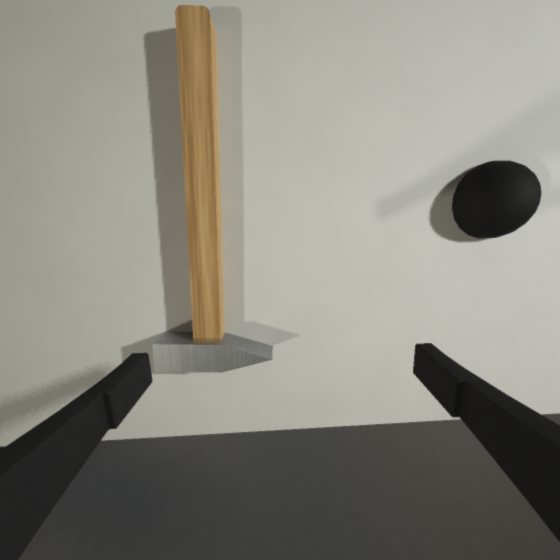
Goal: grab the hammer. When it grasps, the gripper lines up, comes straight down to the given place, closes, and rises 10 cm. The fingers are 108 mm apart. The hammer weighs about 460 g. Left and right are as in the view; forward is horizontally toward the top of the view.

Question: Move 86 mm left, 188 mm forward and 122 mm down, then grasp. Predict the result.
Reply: It swings in the fingers, since they grip too far from its center of mass.
